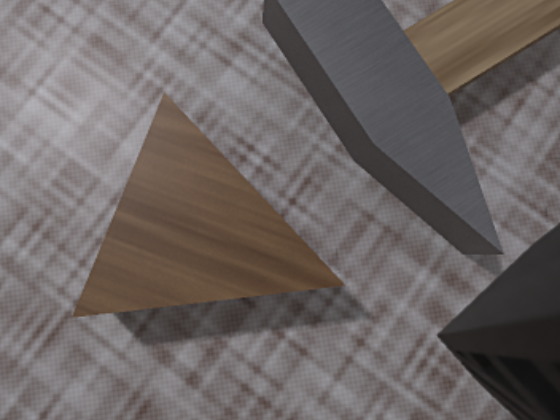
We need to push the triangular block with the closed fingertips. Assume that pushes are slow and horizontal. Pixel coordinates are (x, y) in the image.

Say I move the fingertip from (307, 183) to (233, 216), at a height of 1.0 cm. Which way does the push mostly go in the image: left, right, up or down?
left

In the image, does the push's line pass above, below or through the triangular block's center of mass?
Through it

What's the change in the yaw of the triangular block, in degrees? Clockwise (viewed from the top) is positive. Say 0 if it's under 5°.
0
